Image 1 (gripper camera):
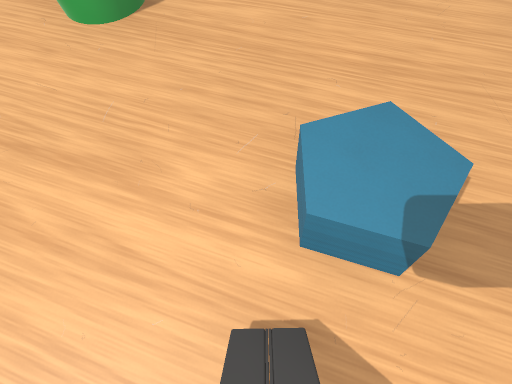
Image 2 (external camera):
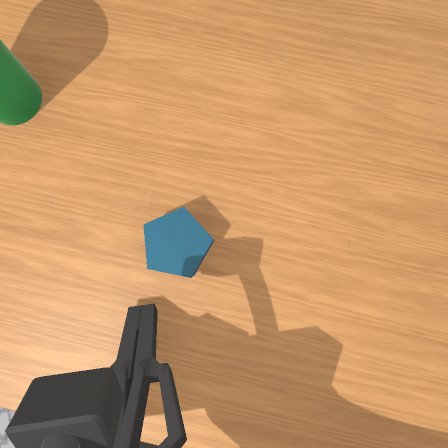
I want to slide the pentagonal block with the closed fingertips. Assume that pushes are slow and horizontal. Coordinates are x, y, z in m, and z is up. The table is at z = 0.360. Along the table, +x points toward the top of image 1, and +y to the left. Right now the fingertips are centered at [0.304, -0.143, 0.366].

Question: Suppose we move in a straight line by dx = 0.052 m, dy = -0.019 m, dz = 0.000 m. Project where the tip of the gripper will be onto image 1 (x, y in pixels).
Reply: [316, 192]

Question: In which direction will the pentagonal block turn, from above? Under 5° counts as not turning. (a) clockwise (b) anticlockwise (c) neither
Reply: a

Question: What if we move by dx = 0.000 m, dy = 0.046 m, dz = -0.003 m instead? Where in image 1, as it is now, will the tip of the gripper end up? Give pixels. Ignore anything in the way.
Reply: [119, 347]

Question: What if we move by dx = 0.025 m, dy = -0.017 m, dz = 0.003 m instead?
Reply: [319, 259]
